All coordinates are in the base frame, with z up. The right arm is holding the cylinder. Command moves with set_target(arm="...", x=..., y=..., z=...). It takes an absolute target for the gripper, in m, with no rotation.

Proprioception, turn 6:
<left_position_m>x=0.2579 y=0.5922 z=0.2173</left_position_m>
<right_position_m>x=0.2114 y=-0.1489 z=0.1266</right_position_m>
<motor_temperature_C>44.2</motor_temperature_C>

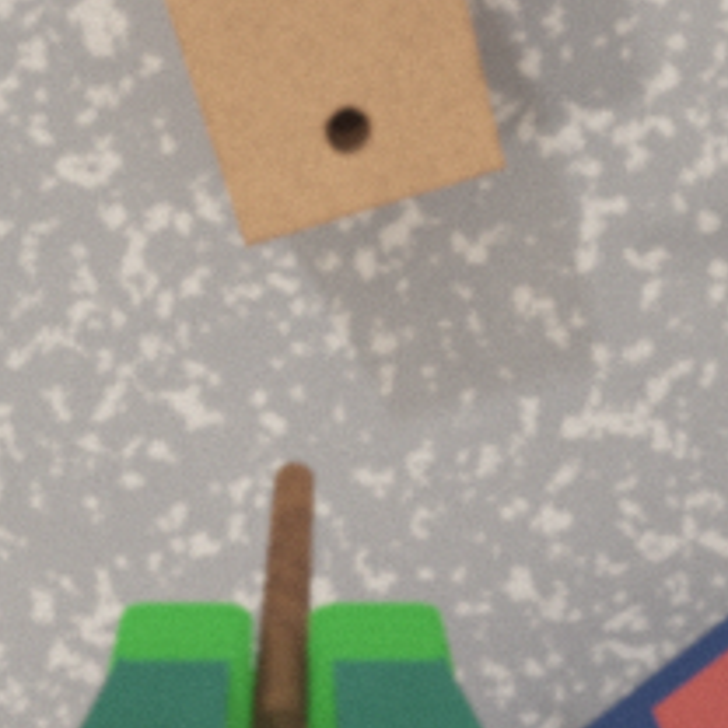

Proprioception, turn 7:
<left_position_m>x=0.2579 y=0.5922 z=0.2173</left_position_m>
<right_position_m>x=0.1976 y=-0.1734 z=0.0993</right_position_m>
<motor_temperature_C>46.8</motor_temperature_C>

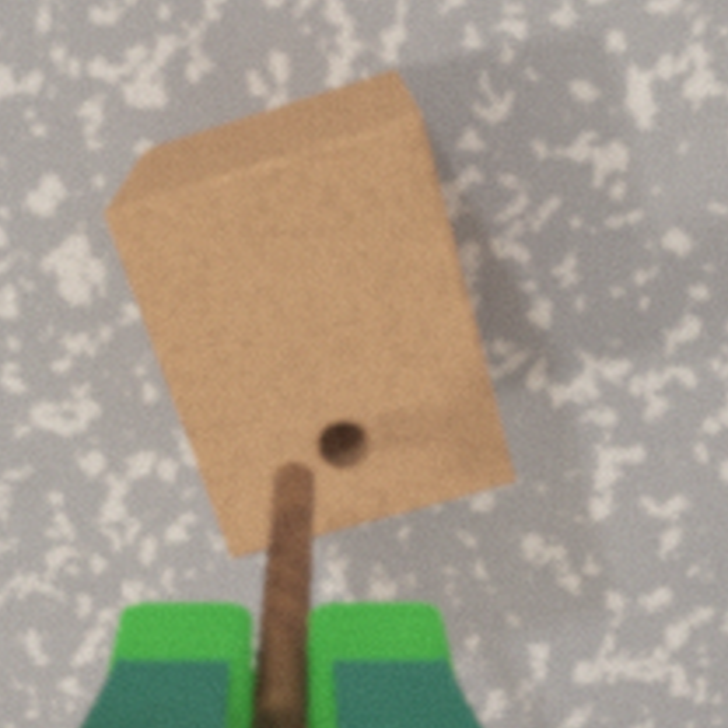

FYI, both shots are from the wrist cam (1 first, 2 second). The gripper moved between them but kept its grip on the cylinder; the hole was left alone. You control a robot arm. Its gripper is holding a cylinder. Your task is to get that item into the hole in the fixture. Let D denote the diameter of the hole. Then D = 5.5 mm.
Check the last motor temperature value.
46.8 C
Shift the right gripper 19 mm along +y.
set_target(arm="right", x=0.1976, y=-0.1544, z=0.0993)
